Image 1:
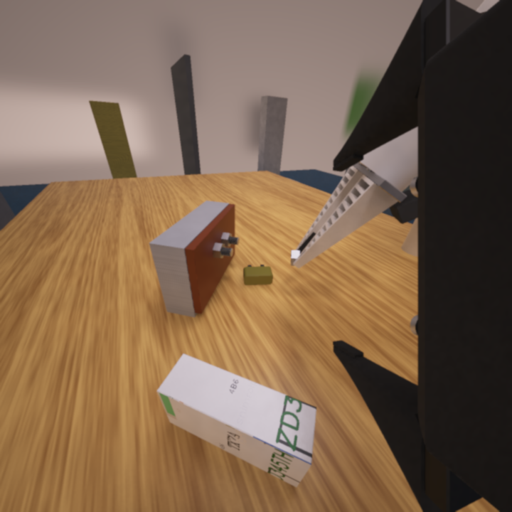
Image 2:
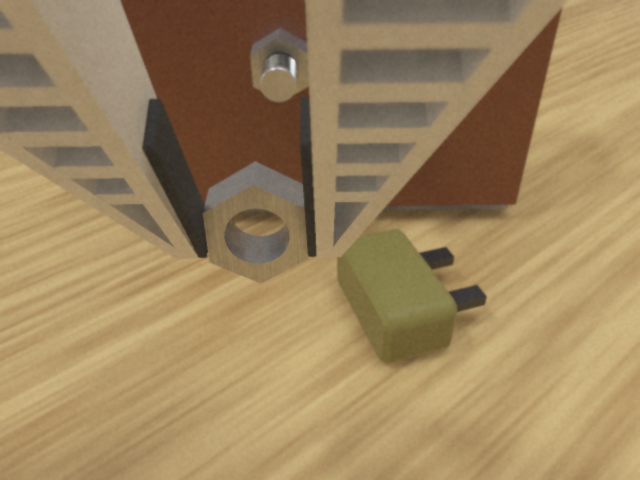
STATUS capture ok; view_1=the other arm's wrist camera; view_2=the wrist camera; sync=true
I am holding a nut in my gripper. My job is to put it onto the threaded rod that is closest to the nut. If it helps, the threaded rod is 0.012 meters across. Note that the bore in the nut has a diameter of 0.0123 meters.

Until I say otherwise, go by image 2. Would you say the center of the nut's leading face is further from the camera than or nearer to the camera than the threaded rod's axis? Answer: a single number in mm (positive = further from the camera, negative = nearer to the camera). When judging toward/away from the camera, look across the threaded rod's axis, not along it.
-4.9
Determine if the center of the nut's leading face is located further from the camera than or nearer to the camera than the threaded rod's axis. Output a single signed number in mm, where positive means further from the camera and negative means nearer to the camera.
-4.9
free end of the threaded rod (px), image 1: (231,252)
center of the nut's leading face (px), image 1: (290,257)
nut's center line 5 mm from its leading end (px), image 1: (294,257)
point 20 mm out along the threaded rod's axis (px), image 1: (246,254)
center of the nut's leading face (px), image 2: (259,210)
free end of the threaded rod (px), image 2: (278,85)
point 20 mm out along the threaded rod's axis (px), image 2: (274,112)
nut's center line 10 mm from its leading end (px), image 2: (257,236)
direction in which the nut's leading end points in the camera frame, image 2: [-0.04, -0.54, 0.84]
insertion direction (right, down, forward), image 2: [0.00, -0.61, 0.79]
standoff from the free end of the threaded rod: 77.1 mm
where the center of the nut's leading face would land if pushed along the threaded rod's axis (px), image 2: (279,70)
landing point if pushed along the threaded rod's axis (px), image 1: (232,249)
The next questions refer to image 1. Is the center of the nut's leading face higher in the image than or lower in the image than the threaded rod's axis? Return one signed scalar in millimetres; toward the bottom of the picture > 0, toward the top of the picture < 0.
-4.5
